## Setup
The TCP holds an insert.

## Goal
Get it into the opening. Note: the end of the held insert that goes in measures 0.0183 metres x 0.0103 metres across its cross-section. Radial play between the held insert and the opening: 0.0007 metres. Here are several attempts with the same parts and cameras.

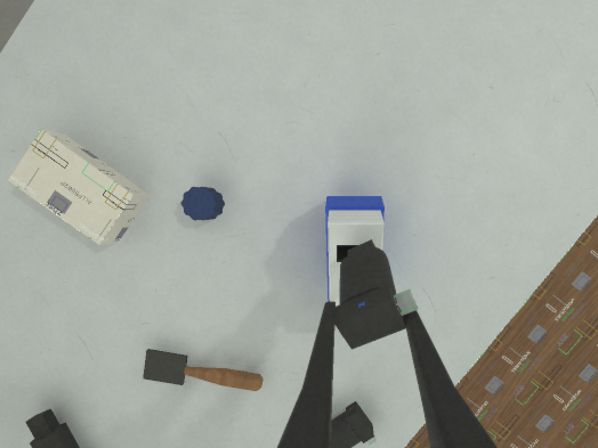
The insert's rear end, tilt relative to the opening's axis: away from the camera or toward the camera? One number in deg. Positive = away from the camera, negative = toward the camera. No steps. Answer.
0.0

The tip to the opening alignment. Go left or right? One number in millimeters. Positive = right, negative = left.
-8

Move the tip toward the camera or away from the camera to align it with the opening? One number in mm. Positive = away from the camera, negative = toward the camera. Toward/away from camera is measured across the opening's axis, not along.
4

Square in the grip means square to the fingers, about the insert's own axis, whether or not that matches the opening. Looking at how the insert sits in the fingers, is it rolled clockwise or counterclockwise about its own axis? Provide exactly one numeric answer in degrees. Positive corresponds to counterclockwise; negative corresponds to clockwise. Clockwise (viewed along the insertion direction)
26.9

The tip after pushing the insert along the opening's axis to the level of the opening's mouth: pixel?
[362, 247]

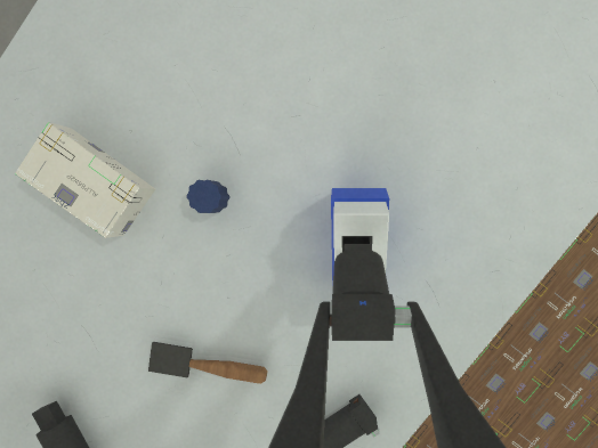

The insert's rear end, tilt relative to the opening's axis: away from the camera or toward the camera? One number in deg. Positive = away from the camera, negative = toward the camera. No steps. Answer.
0.0

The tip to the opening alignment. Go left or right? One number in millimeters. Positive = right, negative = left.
0

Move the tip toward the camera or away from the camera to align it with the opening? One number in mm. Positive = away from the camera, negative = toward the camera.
0

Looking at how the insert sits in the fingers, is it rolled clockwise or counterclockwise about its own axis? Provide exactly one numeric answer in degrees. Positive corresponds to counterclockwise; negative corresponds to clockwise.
0.0

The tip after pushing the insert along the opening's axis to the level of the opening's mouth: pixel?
[357, 244]

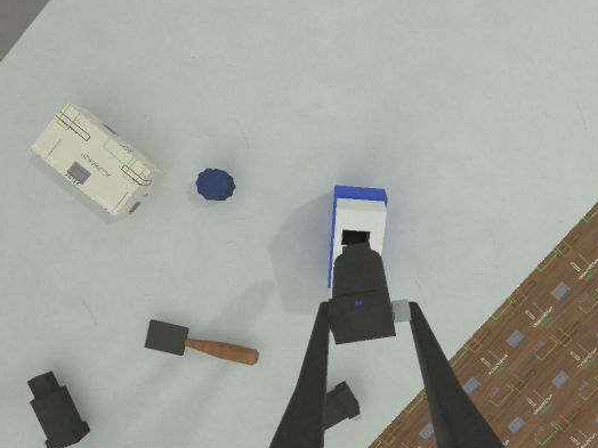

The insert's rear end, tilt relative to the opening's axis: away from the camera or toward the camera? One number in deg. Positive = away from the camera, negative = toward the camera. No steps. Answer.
0.0

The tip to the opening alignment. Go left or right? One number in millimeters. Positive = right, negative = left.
-1

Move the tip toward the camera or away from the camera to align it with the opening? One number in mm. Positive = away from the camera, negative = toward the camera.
6

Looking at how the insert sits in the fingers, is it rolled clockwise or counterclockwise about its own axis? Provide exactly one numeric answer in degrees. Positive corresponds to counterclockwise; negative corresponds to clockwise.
10.9

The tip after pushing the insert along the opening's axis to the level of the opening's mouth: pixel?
[356, 231]

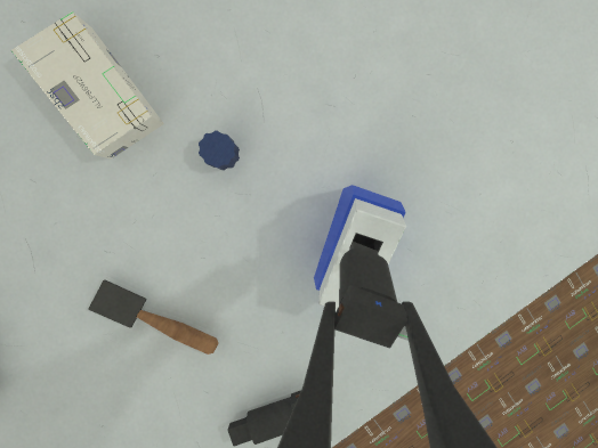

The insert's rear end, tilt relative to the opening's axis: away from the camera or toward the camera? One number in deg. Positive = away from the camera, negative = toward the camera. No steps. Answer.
0.0

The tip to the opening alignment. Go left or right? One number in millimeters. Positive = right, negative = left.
3

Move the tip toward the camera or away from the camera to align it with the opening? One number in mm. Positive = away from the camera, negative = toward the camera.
2

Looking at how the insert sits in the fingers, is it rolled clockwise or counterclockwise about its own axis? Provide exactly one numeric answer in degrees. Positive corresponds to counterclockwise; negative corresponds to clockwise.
-23.4

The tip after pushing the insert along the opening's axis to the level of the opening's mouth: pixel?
[361, 243]

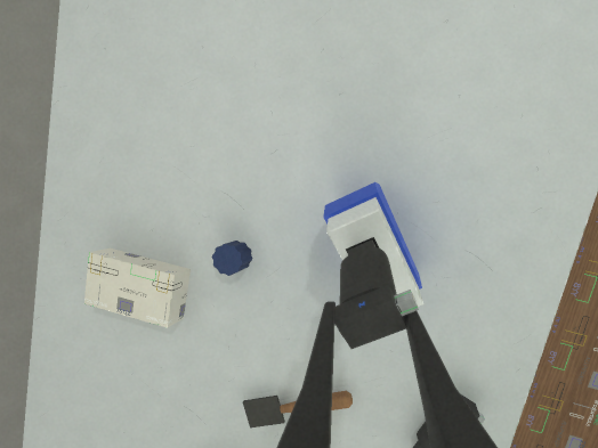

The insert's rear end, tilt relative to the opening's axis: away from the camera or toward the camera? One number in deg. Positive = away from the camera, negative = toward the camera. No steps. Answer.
0.0

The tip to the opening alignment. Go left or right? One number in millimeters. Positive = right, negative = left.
0

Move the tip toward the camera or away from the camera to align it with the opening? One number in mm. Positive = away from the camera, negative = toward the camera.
0

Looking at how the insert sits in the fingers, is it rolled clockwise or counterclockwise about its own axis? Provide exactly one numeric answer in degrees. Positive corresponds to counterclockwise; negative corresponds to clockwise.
26.4

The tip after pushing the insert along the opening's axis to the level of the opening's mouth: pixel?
[363, 250]

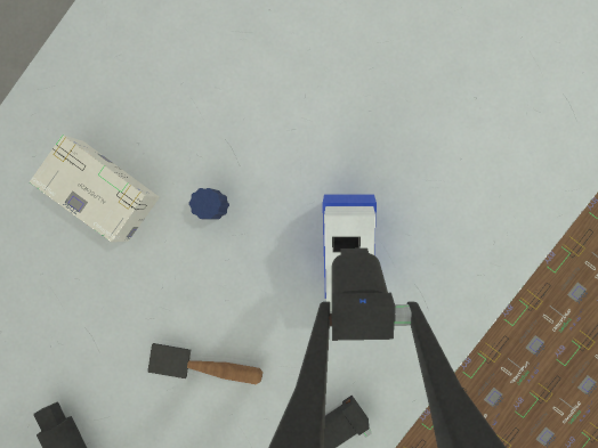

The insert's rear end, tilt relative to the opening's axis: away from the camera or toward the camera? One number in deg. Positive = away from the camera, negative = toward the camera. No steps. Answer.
0.0

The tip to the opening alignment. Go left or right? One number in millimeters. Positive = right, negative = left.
-5

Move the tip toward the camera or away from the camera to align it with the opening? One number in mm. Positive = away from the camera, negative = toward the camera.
4

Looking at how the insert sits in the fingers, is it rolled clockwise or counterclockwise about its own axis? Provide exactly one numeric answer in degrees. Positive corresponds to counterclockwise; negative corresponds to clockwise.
0.0

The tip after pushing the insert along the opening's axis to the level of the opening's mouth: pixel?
[353, 239]

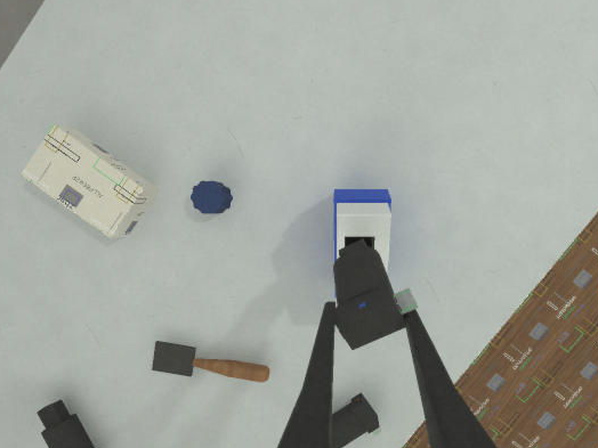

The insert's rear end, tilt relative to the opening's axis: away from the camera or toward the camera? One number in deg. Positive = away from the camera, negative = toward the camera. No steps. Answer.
0.9

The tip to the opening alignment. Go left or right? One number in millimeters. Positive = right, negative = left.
4

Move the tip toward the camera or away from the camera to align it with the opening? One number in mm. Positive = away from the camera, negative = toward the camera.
3

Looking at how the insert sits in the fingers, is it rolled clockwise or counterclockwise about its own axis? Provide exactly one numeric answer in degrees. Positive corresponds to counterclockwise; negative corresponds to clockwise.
25.8

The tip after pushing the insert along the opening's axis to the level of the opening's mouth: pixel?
[353, 241]

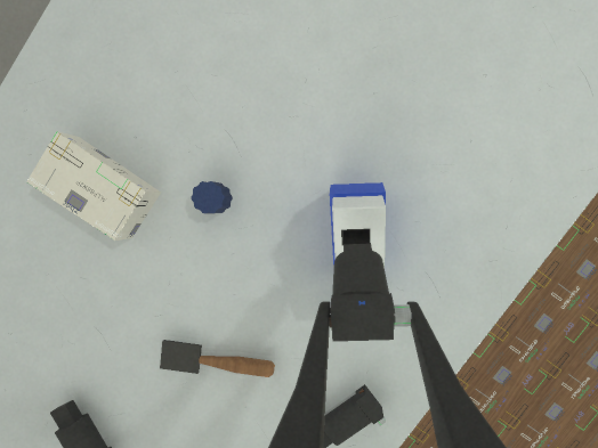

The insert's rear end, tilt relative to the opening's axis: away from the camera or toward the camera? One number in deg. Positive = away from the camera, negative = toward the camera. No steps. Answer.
0.0

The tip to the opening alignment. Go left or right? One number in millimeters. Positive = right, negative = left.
0

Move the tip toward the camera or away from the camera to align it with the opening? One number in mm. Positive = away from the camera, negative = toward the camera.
0

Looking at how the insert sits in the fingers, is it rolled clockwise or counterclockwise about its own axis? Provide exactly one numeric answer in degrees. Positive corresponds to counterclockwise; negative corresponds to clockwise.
2.0

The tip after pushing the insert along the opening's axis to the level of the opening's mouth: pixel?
[356, 237]
